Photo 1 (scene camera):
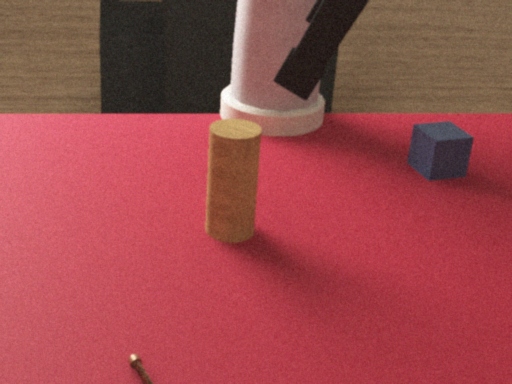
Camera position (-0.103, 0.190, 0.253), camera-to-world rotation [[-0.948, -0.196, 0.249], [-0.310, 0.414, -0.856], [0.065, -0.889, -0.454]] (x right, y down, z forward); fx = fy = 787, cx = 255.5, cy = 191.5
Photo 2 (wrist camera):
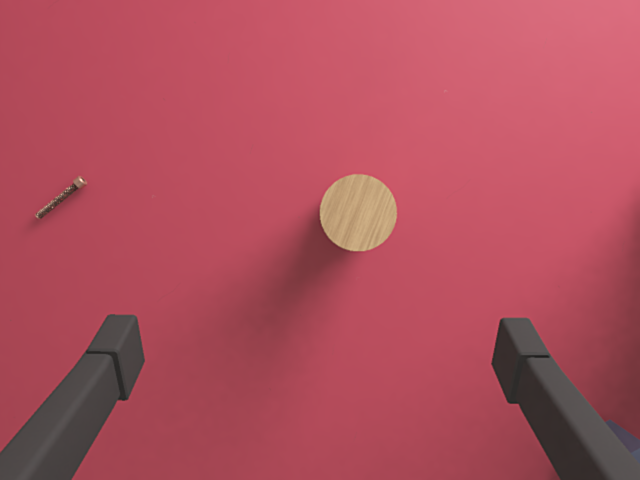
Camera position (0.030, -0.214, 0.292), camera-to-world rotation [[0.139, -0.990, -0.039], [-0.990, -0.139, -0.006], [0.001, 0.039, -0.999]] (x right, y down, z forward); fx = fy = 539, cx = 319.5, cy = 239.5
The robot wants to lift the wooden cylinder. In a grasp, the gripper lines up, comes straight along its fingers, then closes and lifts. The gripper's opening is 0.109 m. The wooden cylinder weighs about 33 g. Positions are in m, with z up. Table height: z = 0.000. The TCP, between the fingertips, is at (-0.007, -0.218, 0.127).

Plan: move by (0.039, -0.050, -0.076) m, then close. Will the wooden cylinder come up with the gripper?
No

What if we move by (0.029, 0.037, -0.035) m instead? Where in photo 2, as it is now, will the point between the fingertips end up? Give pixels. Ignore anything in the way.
(231, 229)

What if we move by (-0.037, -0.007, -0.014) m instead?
(324, 440)

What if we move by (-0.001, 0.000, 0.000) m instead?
(318, 342)

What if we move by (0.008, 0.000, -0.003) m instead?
(322, 311)

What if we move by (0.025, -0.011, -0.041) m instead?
(355, 256)

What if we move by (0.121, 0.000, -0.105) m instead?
(352, 51)

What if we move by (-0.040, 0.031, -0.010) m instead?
(209, 438)

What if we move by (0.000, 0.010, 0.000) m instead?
(287, 336)
